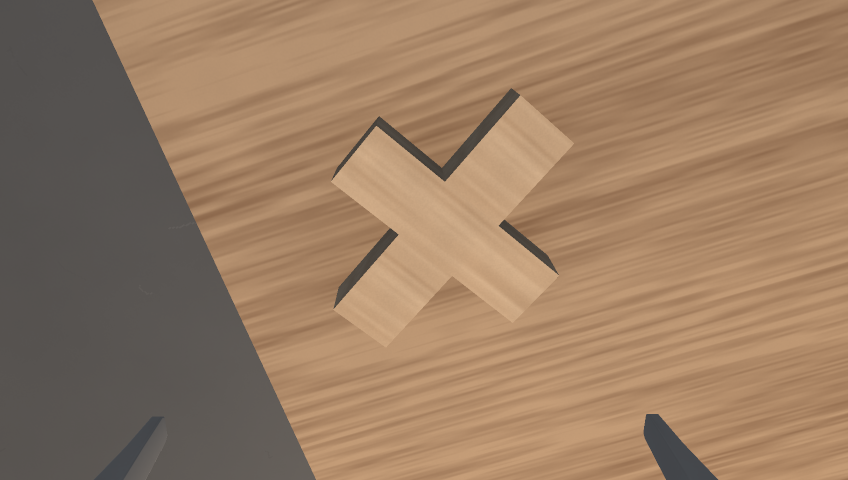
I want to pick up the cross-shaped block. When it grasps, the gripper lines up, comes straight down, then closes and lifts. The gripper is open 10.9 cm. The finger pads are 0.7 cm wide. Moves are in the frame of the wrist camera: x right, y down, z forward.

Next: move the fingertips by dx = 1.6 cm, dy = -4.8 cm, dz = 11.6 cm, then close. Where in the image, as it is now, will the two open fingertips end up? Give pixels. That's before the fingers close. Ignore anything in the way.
(320, 224) and (586, 225)

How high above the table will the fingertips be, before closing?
1.2 cm

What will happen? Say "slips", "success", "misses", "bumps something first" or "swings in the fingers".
success
